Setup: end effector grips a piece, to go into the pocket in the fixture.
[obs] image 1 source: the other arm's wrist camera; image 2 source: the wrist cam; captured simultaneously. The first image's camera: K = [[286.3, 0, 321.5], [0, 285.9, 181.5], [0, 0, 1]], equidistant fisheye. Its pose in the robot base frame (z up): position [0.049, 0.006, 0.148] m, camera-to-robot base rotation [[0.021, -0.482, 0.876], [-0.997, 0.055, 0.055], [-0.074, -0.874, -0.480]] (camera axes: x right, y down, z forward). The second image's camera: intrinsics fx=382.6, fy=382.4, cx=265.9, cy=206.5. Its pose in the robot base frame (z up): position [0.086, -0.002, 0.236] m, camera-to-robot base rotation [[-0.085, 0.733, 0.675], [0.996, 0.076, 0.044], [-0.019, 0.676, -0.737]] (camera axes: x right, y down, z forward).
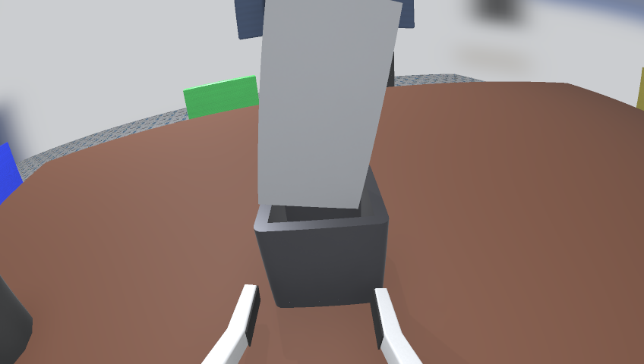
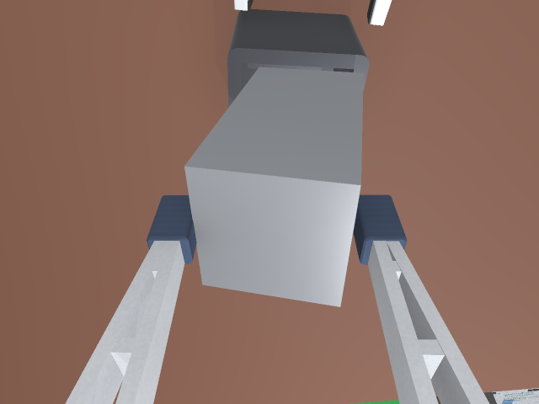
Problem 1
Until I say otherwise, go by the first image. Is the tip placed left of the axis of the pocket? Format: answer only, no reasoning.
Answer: Yes
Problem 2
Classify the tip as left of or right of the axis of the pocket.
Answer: Left
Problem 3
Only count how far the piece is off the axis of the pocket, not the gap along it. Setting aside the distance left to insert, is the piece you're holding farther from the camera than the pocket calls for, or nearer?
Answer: Nearer
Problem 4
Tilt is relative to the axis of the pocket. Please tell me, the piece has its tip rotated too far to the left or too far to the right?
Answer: Too far to the left.
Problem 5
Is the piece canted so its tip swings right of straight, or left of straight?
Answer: Left
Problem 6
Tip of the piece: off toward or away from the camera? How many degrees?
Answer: Away, 6°
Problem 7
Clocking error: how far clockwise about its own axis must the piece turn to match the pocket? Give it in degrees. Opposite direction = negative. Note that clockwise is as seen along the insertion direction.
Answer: 4
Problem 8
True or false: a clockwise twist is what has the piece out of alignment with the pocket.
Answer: False
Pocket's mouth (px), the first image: (320, 192)
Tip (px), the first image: (307, 178)
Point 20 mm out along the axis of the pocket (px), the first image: (317, 157)
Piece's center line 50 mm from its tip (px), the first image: (318, 77)
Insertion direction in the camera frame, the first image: [0.07, 0.87, 0.48]
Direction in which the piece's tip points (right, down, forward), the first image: [-0.12, 0.82, 0.56]
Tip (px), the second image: (307, 119)
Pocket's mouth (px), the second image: (292, 116)
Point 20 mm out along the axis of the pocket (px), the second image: (294, 139)
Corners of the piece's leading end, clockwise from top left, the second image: (259, 66), (363, 72), (350, 165), (260, 157)
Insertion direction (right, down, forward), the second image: [0.02, -0.68, 0.74]
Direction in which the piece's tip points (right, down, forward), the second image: [0.21, -0.58, 0.79]
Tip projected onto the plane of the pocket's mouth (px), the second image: (305, 106)
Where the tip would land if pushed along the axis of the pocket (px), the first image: (309, 198)
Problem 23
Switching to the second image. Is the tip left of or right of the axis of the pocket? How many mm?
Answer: Right, 6.5 mm
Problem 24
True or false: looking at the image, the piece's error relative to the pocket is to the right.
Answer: True
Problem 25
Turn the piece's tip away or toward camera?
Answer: toward
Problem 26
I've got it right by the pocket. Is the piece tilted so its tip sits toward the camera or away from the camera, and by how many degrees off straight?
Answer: Tip away from the camera, 8°
